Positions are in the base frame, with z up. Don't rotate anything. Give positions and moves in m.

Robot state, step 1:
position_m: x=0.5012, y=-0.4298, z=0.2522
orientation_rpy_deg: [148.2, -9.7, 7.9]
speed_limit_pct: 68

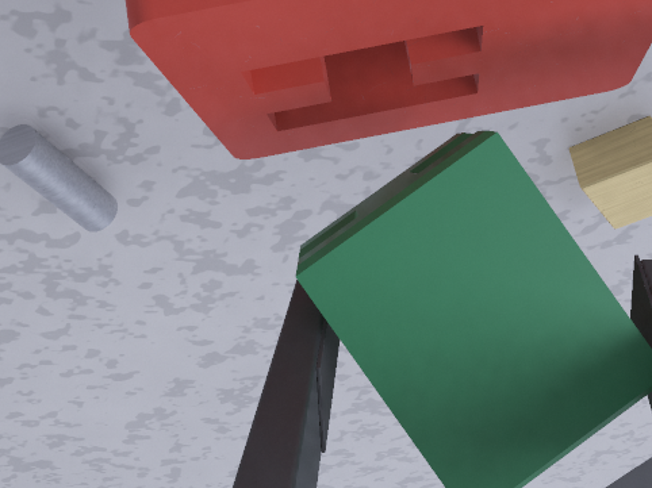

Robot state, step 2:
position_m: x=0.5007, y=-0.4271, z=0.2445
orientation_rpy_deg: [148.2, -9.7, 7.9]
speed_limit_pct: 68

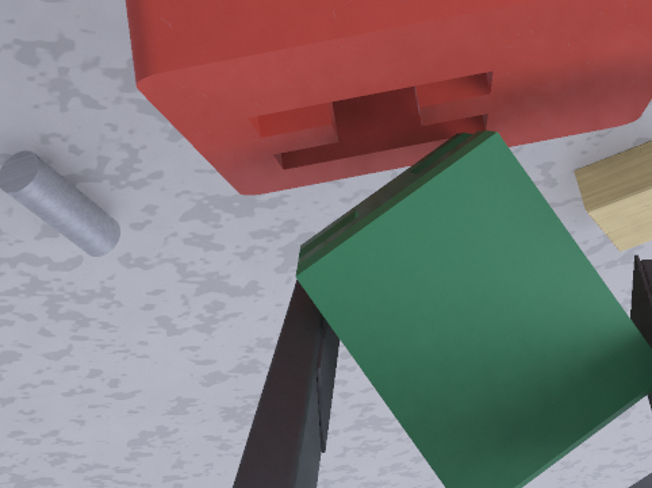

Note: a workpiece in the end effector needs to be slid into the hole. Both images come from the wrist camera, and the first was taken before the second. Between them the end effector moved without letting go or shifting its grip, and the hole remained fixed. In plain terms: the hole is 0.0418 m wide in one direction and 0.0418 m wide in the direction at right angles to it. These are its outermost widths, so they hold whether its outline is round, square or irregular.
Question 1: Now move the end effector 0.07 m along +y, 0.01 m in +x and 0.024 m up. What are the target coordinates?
x=0.5107, y=-0.3571, z=0.2685
